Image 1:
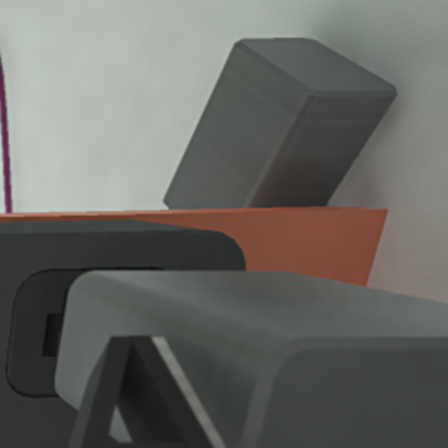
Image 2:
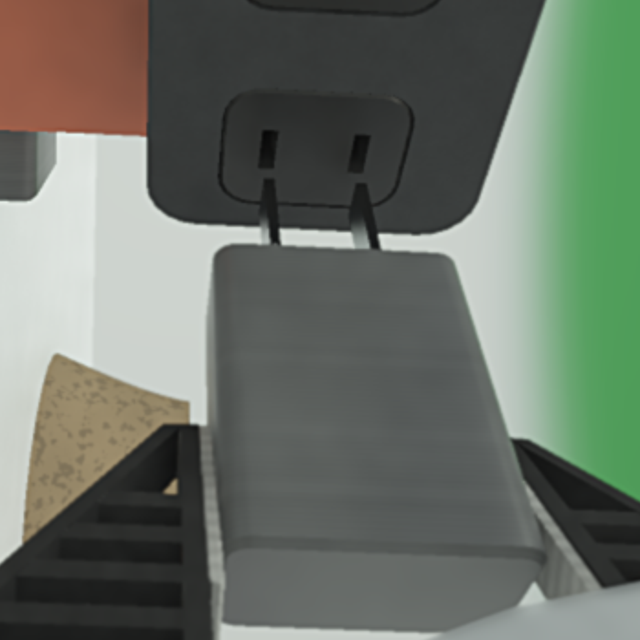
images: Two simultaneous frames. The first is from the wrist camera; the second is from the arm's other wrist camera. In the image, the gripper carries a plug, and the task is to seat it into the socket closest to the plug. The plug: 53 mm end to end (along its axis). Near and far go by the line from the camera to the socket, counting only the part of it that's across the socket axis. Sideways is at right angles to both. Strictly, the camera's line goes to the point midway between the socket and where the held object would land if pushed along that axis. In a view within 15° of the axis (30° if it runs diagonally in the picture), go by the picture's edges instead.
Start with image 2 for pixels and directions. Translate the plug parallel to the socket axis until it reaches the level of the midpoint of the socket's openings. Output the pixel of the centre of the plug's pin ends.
[309, 177]
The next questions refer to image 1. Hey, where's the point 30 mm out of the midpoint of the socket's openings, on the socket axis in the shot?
[211, 393]
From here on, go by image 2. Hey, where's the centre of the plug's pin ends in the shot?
[311, 195]
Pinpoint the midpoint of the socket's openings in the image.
[313, 152]
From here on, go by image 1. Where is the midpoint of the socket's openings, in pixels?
[90, 334]
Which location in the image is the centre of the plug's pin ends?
[107, 309]
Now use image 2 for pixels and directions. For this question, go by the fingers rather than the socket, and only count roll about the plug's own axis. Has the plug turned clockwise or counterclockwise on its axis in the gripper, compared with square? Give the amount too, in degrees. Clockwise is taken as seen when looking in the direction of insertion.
0.0°
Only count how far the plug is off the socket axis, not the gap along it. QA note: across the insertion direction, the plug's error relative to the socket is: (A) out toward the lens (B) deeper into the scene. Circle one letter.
B
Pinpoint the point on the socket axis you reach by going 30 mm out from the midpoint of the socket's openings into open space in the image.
[336, 323]
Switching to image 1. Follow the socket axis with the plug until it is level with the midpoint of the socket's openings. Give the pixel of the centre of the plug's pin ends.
[95, 305]
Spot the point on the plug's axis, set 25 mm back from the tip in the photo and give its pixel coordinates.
[209, 352]
